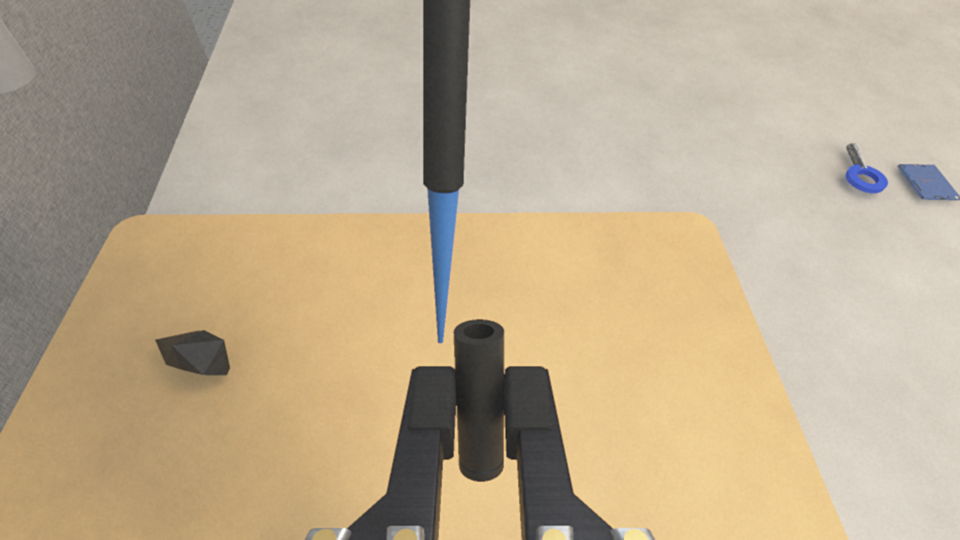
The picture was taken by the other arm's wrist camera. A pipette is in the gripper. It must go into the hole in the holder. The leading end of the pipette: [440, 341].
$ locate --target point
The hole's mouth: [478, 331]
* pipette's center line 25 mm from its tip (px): [442, 245]
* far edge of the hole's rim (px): [478, 323]
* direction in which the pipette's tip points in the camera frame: [-0.05, 0.89, 0.45]
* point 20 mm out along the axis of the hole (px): [477, 254]

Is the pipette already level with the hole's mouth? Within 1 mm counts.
yes
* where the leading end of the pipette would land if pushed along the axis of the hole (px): [440, 342]
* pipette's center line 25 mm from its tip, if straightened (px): [435, 241]

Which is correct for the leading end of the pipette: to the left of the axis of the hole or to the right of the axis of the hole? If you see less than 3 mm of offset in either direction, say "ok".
left

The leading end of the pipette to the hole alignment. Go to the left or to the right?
right

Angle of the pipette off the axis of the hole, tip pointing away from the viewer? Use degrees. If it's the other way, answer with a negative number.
5

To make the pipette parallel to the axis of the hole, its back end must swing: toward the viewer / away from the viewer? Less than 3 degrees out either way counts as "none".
away

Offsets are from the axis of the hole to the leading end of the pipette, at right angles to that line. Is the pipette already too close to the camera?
Yes
